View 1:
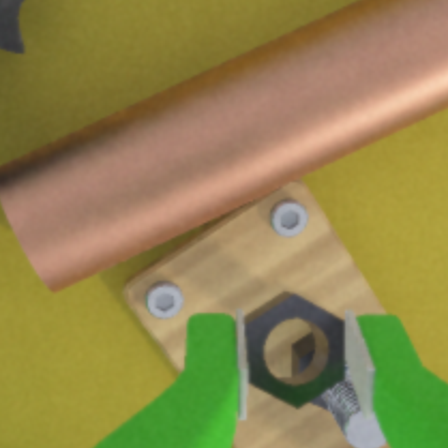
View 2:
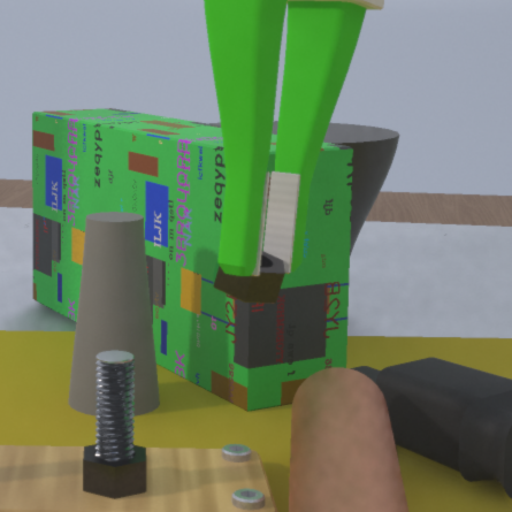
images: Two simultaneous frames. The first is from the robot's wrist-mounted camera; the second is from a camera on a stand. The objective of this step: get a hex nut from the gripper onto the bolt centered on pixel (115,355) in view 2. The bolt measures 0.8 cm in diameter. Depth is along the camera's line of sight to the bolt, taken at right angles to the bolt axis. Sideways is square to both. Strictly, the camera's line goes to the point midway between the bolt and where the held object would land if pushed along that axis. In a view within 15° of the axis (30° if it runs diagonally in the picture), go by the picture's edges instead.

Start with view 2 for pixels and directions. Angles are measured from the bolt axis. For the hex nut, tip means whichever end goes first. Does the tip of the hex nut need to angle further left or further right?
Further right
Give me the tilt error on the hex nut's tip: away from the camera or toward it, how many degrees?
Away from the camera, 8.9°
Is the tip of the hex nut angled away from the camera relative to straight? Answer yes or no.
yes
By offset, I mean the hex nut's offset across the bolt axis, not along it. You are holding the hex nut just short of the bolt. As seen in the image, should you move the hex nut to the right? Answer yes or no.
No
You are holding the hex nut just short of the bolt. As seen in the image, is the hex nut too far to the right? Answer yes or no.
Yes
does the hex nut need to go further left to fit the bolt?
yes
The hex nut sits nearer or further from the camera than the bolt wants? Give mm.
Further, 4 mm.
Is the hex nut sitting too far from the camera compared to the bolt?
Yes
